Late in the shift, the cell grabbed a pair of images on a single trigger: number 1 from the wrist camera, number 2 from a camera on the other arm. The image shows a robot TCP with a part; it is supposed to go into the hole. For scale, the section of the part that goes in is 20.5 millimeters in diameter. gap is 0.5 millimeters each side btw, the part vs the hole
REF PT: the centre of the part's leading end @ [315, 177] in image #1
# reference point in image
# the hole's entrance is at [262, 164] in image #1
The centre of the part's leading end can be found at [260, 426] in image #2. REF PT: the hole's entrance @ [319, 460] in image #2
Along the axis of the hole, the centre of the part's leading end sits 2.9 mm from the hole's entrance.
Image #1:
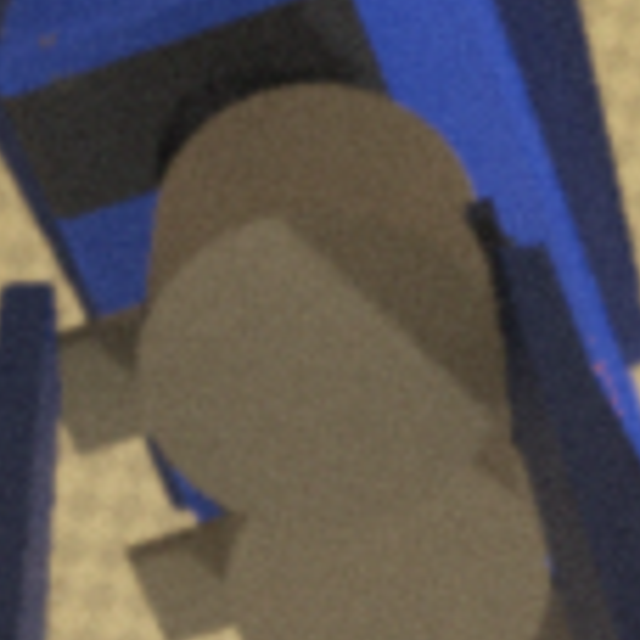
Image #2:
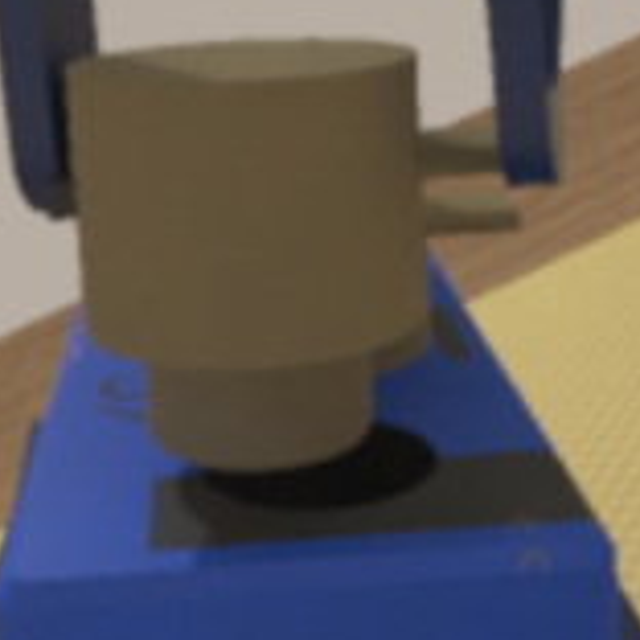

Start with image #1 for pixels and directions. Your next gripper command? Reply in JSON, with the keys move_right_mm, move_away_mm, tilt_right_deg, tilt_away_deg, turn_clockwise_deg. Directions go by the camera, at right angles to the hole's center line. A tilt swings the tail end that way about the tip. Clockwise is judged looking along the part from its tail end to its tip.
{"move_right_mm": -5.3, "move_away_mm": 0.1, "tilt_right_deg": 0, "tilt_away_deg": 0, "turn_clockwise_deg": 0}
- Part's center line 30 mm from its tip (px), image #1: [320, 349]
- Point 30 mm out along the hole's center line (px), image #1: [259, 332]
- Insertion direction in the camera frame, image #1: [-0.02, -0.31, 0.95]
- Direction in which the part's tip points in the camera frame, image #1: [-0.01, -0.31, 0.95]
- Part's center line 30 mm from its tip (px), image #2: [244, 99]
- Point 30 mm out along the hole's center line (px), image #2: [302, 131]
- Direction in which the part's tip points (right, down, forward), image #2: [0.04, 0.99, 0.13]
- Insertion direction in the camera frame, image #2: [0.05, 0.99, 0.13]
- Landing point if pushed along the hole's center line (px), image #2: [262, 456]
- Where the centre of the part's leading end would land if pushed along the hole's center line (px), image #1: [315, 163]
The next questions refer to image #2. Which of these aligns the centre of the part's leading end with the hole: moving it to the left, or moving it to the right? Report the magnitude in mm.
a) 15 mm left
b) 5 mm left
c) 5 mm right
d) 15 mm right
c
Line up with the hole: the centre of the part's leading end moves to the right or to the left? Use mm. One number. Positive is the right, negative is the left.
5
